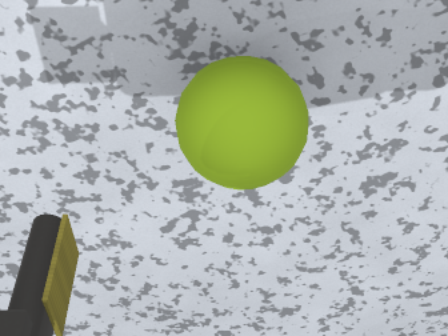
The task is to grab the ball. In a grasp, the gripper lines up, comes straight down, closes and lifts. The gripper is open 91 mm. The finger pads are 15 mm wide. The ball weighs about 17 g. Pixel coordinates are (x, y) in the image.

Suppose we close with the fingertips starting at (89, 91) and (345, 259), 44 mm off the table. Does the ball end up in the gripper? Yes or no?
No
